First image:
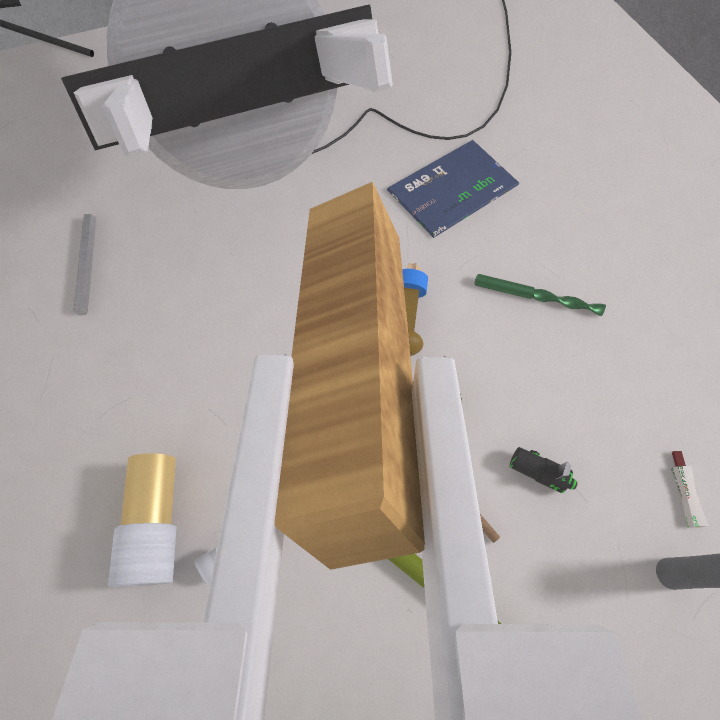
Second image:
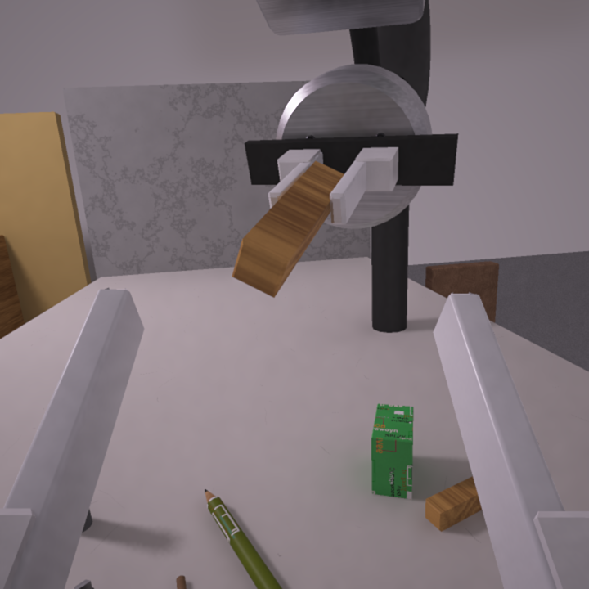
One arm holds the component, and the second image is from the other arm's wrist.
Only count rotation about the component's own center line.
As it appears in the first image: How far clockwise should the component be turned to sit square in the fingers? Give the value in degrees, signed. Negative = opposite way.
26
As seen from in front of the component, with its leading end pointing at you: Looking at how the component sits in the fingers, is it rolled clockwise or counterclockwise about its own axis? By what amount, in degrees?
clockwise, 26°
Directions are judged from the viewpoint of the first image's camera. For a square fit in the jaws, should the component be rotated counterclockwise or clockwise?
clockwise
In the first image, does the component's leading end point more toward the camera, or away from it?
away
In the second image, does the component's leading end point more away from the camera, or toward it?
toward
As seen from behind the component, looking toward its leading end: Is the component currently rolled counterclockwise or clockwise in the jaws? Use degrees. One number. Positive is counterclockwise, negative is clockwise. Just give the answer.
26
